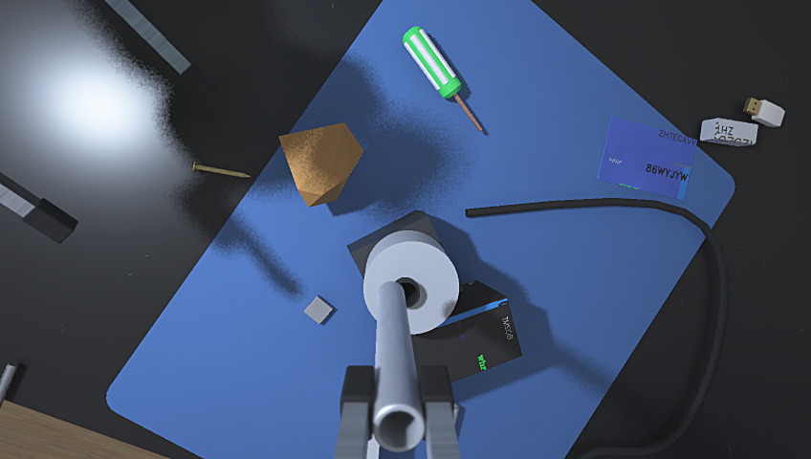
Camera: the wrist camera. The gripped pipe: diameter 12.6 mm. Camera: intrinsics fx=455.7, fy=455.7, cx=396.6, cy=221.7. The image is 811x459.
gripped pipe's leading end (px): (391, 294)
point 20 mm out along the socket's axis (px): (407, 305)
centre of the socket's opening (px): (405, 294)
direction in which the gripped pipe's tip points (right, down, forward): [-0.03, -0.14, 0.99]
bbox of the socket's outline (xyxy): [393, 282, 417, 305]
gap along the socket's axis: 43.5 mm
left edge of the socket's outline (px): (393, 295)
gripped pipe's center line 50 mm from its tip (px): (393, 334)
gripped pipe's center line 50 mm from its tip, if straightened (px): (393, 334)

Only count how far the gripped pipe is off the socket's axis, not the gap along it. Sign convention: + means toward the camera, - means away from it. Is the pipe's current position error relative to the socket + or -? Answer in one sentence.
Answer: The error is +.

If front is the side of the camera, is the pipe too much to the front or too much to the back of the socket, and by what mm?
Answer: Too much to the front, 14.6 mm.
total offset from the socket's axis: 16.5 mm
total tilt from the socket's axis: 0°
